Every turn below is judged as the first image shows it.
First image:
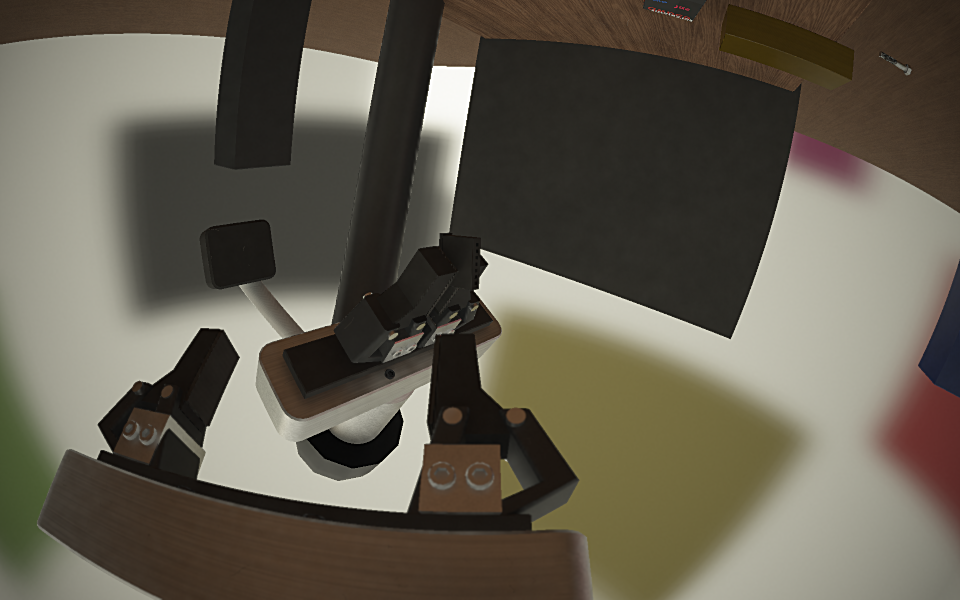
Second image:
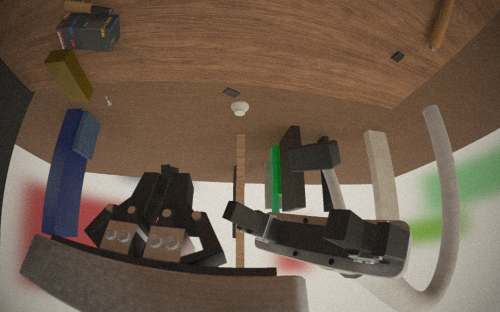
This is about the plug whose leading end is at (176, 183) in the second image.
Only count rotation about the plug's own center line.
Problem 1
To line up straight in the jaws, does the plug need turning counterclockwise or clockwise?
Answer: Counterclockwise
